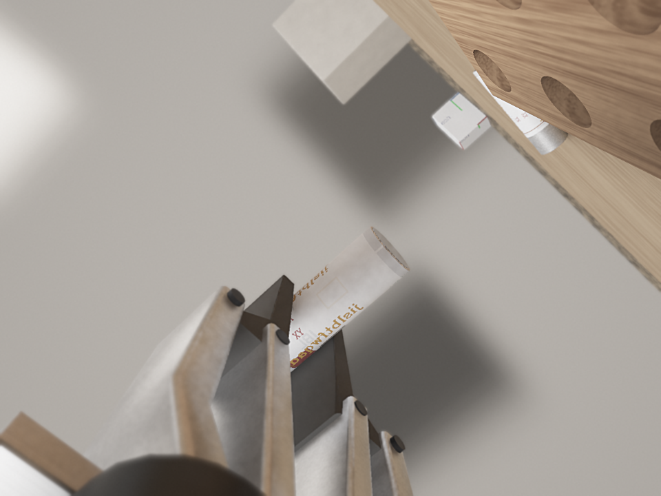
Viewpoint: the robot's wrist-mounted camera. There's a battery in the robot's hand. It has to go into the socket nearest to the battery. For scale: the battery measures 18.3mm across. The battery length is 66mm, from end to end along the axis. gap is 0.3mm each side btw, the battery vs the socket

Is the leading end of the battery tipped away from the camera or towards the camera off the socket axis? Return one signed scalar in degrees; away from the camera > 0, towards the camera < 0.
0

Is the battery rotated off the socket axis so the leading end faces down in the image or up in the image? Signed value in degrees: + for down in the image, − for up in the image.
0

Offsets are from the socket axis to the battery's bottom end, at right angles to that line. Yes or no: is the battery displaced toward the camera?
No

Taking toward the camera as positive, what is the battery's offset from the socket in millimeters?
-5.0 mm
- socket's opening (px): (565, 102)
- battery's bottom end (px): (391, 247)
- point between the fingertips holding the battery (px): (291, 322)
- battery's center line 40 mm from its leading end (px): (297, 328)
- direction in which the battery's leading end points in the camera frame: [0.73, -0.66, -0.20]

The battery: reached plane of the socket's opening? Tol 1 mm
no
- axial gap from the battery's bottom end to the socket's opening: 62.8 mm
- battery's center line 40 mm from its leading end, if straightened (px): (297, 329)
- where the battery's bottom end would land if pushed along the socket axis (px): (557, 102)
